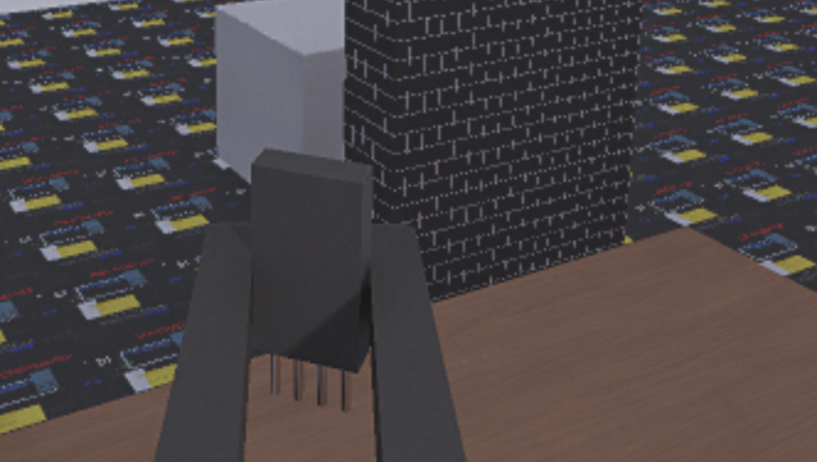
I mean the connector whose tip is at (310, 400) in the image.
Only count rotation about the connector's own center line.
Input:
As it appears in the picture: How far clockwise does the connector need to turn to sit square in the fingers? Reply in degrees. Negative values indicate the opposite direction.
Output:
-19
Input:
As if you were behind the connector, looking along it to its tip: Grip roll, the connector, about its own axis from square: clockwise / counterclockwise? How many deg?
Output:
clockwise, 19°
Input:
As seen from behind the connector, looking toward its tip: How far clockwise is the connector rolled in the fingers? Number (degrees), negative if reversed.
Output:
+19
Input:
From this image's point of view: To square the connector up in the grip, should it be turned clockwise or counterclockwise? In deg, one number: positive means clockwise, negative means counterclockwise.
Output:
-19
